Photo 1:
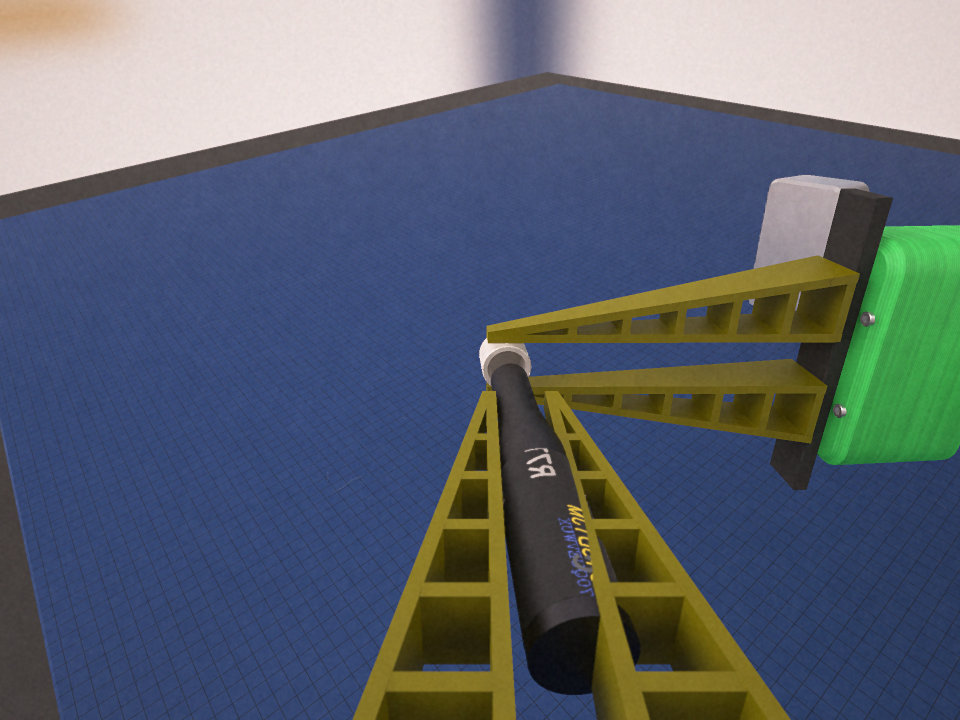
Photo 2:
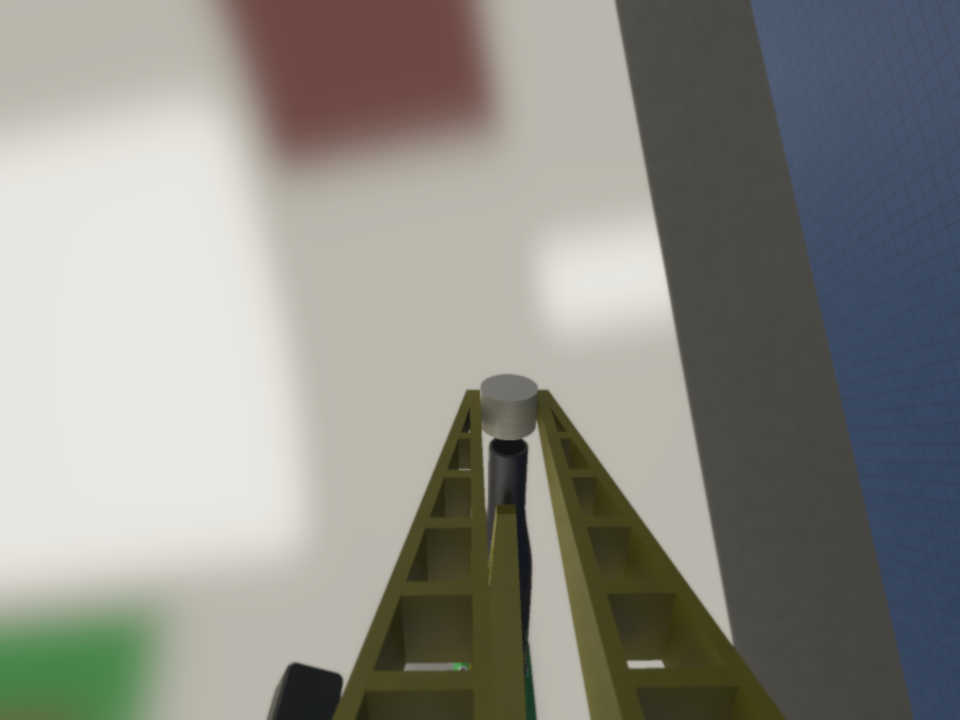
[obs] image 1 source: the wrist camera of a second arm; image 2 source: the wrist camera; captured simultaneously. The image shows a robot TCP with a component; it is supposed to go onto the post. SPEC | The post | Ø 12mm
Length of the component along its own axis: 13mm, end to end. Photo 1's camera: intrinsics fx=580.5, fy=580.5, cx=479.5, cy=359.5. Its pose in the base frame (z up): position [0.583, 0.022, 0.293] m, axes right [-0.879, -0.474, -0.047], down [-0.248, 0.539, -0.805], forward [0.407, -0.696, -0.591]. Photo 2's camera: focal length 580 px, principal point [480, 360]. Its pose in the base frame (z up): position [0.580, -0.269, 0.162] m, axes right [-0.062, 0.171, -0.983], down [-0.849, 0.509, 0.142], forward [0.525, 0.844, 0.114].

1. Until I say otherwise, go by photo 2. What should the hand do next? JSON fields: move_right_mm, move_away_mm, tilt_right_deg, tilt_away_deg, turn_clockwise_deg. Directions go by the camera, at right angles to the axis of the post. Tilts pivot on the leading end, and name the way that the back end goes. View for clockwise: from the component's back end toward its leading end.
{"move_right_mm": 0.4, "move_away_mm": 0.2, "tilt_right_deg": 0, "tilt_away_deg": 0, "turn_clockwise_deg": 0}

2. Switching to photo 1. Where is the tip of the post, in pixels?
[509, 379]

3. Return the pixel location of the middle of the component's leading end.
[506, 368]

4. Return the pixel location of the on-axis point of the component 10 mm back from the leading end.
[503, 356]

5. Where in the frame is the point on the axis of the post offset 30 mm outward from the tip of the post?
[499, 342]

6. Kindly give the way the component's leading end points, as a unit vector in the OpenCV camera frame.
[0.08, 0.43, -0.90]

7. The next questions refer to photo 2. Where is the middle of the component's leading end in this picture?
[507, 425]

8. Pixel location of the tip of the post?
[508, 445]

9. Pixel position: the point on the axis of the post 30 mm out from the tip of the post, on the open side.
[511, 354]

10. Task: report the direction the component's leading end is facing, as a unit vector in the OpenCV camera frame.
[-0.01, 0.90, 0.43]

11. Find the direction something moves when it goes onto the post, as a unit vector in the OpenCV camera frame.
[-0.01, 0.90, 0.43]

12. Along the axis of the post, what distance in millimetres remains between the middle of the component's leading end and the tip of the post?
7.2 mm

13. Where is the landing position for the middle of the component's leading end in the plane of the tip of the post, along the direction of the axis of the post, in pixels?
[507, 445]

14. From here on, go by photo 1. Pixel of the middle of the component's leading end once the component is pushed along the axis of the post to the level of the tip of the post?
[509, 378]
